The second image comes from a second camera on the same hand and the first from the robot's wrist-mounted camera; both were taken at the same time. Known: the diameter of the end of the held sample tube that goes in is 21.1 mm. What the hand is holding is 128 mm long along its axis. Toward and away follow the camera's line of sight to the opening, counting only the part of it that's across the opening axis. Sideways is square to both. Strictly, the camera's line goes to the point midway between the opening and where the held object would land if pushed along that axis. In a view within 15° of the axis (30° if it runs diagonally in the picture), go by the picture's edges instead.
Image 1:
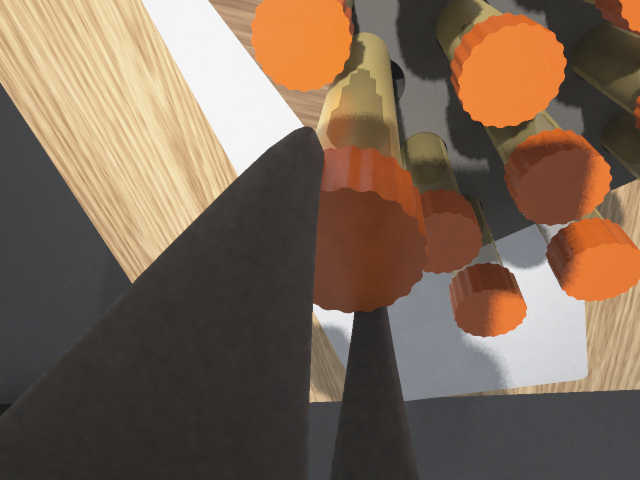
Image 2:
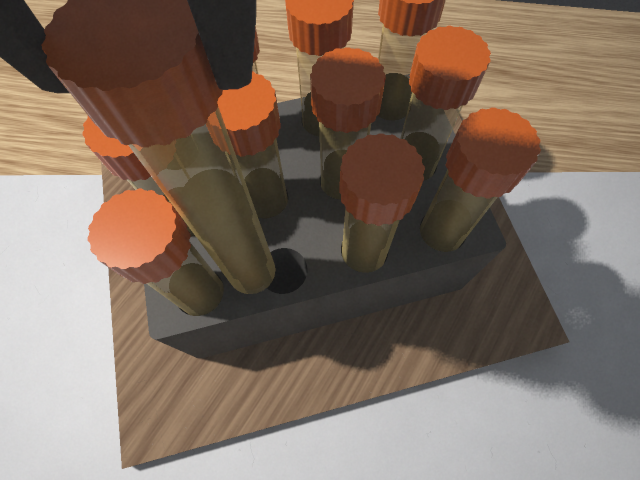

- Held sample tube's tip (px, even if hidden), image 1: [363, 60]
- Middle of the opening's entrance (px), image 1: [379, 85]
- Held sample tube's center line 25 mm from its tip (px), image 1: [362, 78]
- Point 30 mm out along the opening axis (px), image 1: [379, 109]
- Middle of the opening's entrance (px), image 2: [283, 270]
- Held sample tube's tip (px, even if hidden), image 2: [252, 271]
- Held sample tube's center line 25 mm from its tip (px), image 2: [241, 251]
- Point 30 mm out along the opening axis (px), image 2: [275, 246]
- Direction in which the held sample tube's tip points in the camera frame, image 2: [0.02, 0.39, 0.92]
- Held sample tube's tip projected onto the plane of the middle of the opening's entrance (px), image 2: [254, 275]
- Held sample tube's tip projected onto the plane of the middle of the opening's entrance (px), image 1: [363, 56]
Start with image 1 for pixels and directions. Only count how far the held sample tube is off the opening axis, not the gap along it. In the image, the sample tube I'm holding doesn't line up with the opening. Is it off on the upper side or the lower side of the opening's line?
upper
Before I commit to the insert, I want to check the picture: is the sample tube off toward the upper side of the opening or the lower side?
It's off toward the upper side in the picture.
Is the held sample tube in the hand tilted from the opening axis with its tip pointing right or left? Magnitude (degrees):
0°
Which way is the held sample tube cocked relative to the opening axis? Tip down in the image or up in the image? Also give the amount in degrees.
0°
